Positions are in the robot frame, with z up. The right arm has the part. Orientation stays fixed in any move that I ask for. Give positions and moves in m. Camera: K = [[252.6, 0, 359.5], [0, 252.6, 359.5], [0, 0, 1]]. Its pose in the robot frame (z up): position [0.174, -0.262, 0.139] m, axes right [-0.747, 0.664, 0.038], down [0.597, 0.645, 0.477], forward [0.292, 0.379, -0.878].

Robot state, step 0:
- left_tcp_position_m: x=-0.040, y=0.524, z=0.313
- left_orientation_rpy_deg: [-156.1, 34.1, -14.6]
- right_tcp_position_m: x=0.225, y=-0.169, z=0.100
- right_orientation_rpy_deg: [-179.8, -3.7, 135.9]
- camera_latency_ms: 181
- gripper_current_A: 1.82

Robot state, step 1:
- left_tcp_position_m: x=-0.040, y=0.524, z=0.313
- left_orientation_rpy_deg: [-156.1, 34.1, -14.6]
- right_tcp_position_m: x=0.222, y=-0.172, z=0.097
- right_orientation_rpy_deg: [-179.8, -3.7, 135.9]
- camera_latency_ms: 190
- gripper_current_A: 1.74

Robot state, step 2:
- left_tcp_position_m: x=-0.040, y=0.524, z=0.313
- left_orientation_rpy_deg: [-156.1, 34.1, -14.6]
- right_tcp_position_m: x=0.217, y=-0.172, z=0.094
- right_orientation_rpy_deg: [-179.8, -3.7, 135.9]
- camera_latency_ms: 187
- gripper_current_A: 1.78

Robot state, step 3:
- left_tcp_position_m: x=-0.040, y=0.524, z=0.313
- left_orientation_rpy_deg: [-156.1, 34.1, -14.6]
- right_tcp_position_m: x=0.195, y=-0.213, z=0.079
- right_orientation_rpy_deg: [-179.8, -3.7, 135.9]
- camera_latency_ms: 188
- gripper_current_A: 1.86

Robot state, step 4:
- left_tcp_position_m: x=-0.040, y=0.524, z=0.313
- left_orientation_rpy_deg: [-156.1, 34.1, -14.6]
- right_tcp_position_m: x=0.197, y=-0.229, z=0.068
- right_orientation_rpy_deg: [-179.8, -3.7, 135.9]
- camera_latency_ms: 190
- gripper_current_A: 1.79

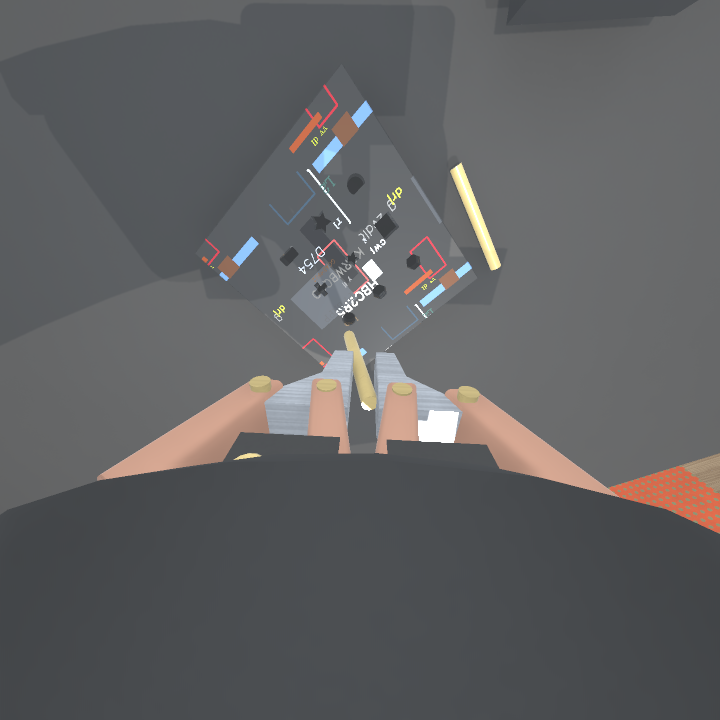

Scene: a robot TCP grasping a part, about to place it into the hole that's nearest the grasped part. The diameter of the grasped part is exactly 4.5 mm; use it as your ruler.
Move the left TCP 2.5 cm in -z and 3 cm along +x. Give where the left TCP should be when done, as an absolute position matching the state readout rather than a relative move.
x=-0.010, y=0.524, z=0.288
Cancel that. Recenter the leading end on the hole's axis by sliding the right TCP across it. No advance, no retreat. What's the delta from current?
x=-0.002, y=-0.002, z=0.000
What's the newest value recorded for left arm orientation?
[-156.1, 34.1, -14.6]
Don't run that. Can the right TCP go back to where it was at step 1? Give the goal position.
x=0.222, y=-0.172, z=0.097
